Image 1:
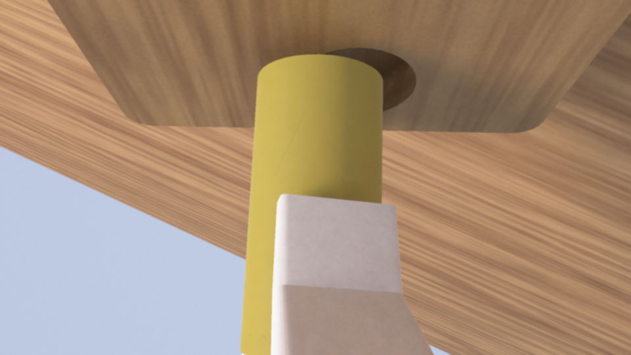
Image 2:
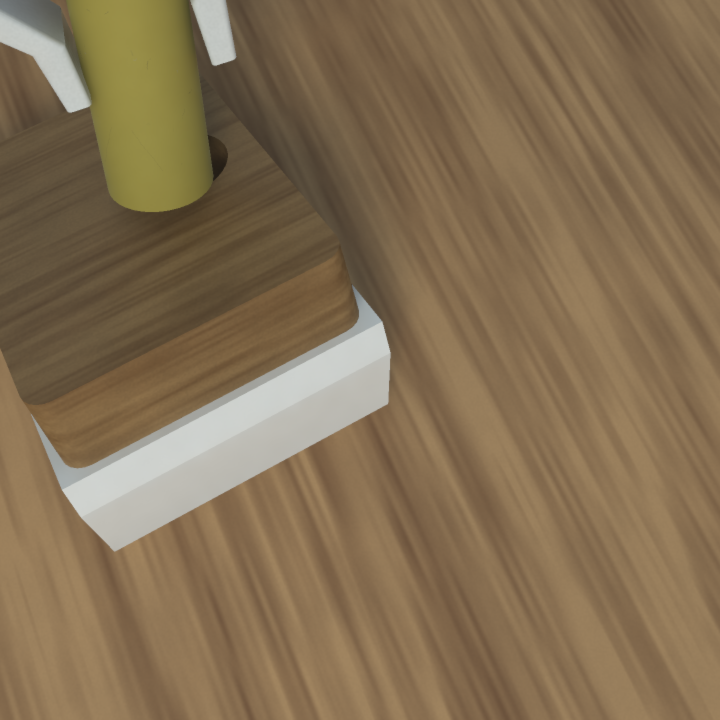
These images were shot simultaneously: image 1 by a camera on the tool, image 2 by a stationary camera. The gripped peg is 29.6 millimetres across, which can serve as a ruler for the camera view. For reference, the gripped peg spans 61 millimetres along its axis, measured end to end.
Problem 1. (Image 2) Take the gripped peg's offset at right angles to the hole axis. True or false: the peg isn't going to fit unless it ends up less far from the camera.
False
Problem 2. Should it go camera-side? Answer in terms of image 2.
No.
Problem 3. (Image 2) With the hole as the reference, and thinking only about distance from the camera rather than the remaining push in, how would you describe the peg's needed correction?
Further from the camera
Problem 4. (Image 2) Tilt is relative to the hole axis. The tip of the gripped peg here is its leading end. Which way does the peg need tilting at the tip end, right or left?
Right
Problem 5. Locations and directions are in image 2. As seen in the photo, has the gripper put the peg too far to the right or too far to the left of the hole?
It has put it too far to the left.
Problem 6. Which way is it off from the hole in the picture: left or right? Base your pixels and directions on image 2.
Left
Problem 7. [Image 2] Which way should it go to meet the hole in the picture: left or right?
Right
